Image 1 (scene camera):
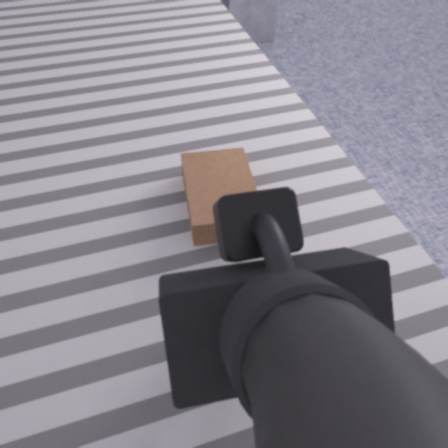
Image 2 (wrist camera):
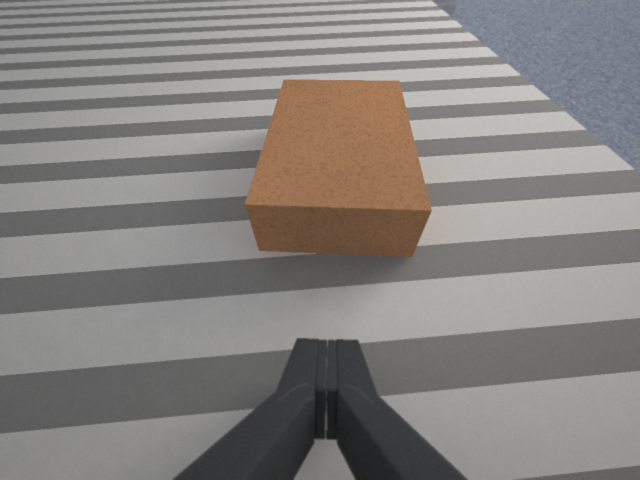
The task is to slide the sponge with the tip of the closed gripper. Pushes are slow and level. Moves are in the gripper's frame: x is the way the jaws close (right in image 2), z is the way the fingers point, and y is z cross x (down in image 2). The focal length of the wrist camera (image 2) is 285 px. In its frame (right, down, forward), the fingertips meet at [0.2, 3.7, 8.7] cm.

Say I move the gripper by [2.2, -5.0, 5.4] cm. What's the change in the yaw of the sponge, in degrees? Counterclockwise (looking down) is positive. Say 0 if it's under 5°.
12

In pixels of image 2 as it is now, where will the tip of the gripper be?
[377, 195]

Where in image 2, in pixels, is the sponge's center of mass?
[338, 154]
